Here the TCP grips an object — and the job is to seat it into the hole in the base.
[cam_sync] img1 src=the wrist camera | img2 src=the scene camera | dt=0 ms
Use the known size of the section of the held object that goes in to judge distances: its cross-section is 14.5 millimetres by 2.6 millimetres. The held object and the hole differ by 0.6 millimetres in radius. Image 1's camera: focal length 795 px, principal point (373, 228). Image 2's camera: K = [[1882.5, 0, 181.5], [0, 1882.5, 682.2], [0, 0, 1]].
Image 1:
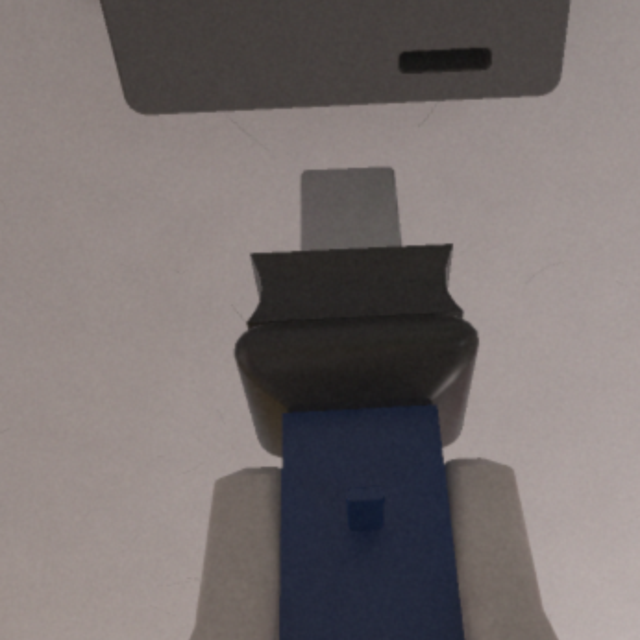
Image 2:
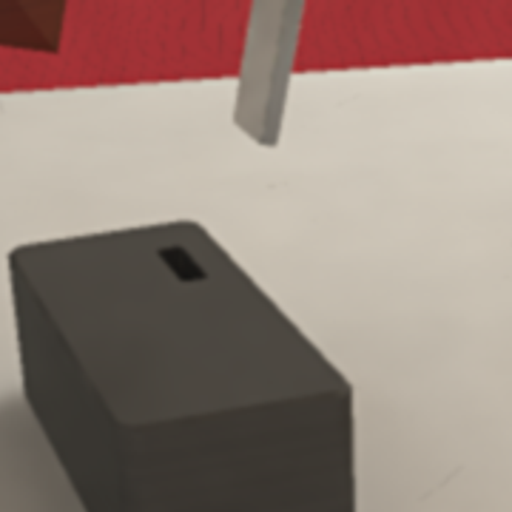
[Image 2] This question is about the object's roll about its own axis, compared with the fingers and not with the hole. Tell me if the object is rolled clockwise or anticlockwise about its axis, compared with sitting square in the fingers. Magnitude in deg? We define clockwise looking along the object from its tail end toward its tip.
0°
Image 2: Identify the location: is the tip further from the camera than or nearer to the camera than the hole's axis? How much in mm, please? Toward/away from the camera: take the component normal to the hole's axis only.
15.0 mm nearer
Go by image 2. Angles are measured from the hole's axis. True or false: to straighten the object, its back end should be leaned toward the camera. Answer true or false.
true
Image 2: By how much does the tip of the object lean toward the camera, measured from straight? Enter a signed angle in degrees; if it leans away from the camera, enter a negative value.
4°
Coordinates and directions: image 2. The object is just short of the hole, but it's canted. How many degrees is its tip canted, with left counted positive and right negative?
+13°
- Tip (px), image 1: (347, 173)
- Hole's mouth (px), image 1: (445, 60)
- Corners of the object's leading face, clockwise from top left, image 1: (302, 170), (392, 166), (391, 177), (303, 181)
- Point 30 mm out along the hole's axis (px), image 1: (468, 153)
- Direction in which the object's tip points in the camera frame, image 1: [-0.06, -0.78, 0.62]
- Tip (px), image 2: (254, 134)
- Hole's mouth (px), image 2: (181, 263)
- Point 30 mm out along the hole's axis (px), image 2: (166, 59)
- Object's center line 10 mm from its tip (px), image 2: (267, 59)
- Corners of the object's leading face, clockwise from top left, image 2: (232, 121), (249, 123), (277, 147), (259, 145)
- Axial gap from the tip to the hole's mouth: 22.6 mm
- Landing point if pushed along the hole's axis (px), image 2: (262, 292)
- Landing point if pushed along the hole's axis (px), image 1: (345, 103)
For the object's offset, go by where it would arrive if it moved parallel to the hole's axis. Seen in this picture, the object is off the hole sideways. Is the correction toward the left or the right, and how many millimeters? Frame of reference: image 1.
Toward the right, 18.1 mm
